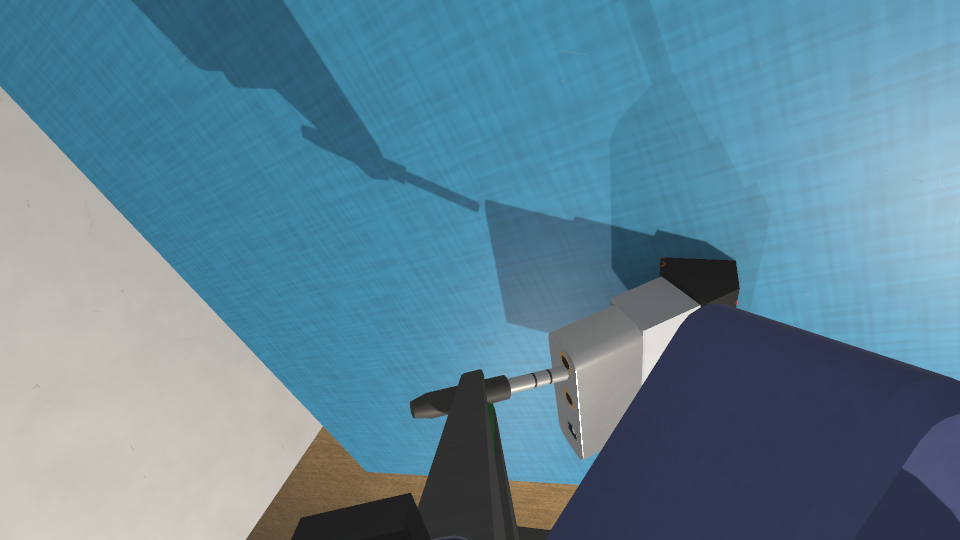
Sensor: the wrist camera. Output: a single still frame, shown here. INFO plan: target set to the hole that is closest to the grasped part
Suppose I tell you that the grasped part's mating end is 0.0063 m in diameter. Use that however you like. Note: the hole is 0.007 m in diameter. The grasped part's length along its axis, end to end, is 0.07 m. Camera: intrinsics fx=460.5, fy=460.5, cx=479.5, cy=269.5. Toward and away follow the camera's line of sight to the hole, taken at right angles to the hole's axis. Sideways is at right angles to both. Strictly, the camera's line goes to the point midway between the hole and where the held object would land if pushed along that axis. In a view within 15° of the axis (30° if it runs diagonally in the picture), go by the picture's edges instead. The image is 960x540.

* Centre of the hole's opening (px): (565, 362)
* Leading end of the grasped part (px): (566, 372)
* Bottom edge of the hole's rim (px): (568, 369)
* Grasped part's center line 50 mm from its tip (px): (461, 397)
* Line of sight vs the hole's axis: 73°
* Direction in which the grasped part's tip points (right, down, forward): [0.92, -0.12, 0.38]
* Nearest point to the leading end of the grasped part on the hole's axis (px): (558, 365)
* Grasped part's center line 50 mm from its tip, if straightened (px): (462, 419)
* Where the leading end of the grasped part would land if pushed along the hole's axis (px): (572, 369)
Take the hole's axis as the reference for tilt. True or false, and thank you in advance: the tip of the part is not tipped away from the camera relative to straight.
False
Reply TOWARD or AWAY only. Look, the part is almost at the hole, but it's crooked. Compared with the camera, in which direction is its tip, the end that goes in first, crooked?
AWAY
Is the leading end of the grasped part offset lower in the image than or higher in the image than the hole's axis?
Lower
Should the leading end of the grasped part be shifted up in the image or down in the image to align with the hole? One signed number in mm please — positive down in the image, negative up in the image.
-4
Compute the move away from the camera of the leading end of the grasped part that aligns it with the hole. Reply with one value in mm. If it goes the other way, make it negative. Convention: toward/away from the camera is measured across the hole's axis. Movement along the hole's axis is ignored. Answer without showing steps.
6
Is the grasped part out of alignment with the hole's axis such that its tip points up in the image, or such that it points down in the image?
Down
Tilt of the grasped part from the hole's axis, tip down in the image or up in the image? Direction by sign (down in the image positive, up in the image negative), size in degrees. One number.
9
